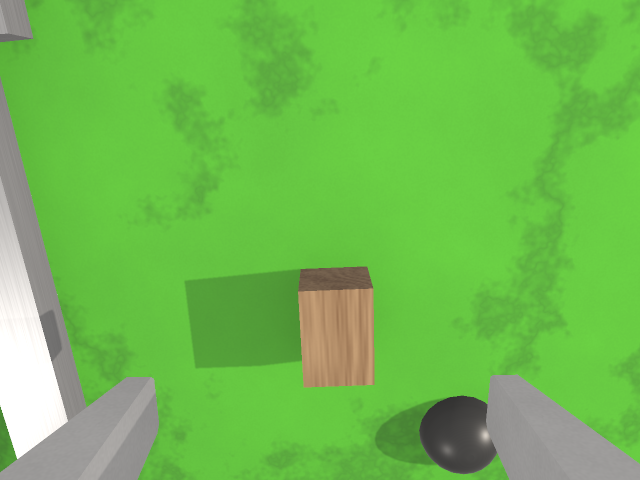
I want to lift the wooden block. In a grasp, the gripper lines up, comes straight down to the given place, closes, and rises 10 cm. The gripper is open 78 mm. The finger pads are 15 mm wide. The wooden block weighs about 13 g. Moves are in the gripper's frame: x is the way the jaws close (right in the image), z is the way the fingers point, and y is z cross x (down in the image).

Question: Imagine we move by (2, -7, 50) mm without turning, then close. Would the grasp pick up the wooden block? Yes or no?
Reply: No
